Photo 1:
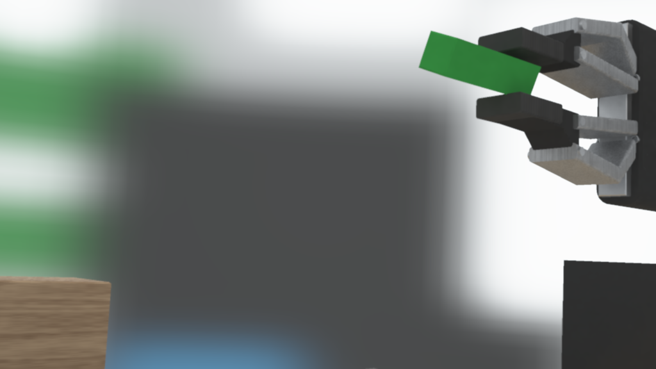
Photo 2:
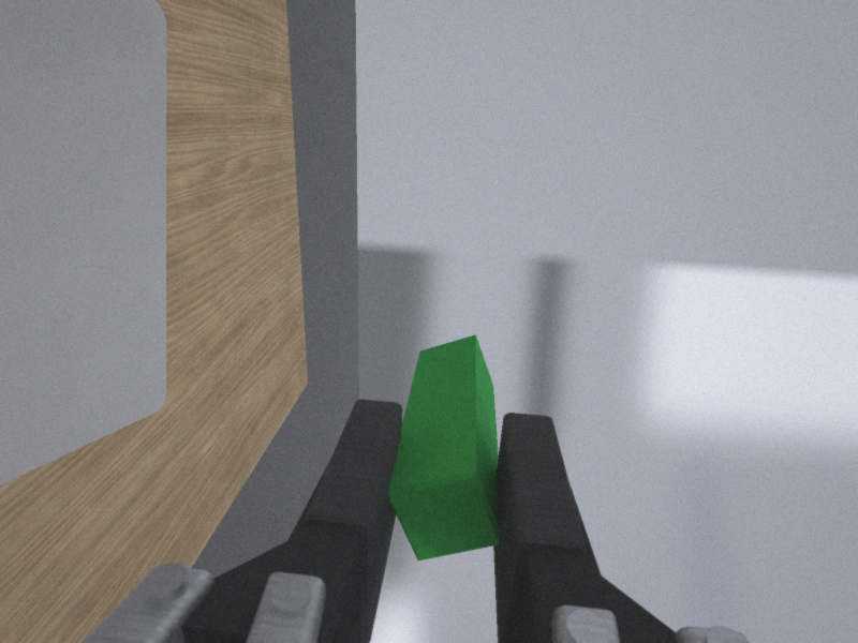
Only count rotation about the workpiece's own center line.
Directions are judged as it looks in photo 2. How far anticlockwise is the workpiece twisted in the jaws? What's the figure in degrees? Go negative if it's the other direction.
23
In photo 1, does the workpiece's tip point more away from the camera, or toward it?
toward
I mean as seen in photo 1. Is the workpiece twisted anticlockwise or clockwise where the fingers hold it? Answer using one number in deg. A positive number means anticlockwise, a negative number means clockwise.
-23
